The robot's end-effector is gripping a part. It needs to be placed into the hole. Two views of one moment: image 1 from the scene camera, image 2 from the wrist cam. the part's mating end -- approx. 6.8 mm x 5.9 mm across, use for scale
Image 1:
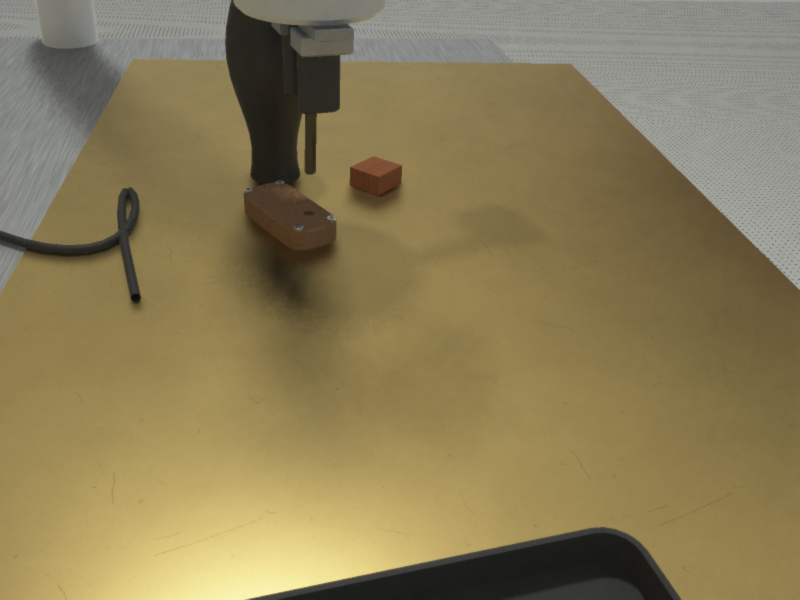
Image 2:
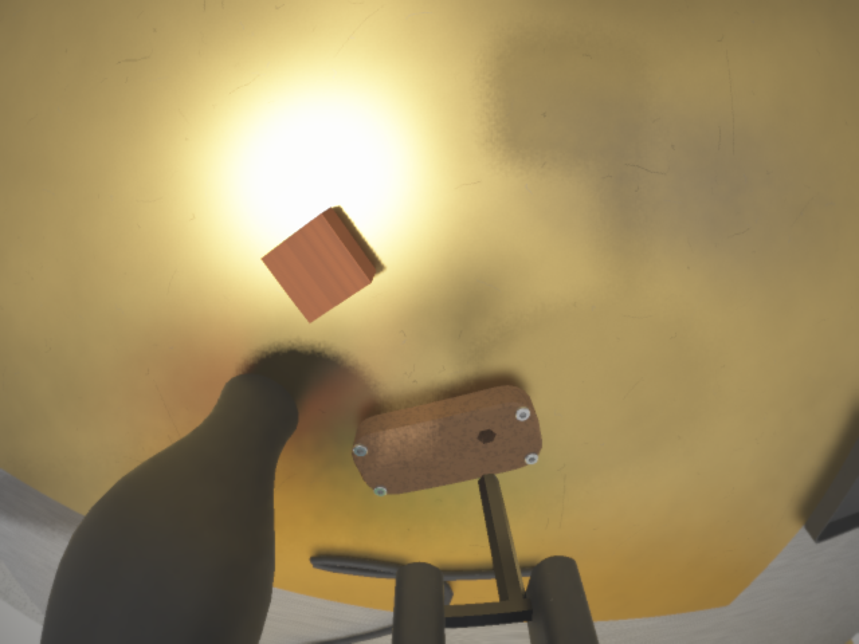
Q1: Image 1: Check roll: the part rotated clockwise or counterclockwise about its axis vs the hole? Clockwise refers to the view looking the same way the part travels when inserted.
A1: Clockwise
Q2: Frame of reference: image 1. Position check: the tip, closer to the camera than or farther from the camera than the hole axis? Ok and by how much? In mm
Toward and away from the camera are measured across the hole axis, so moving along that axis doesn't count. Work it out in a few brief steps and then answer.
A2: Image 1: tip at (310, 172), hole at (308, 213)
Image 2: tip at (487, 479), hole at (486, 436)
Let g be the gap along the axis, d the offset away from image 1's camera, and s the offset to the right in image 1
s ≈ 1.3 mm
In image 1 it looks 24.0 mm out along the axis: 0.9 g + 0.44 d = 24.0
In image 2 it looks -2.0 mm across the axis (right is positive): -0.89 d + 0.46 s = -2.0
Solving: g = 25.2 mm, d = 2.9 mm
=> 2.9 mm farther
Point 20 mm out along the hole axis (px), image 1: (308, 182)
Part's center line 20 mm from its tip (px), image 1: (310, 141)
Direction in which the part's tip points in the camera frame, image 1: [-0.07, 0.83, 0.55]
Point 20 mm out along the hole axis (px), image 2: (493, 472)
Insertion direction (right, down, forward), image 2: [0.00, -0.39, 0.92]
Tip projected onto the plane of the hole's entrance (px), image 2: (480, 432)
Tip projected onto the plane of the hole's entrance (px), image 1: (310, 211)
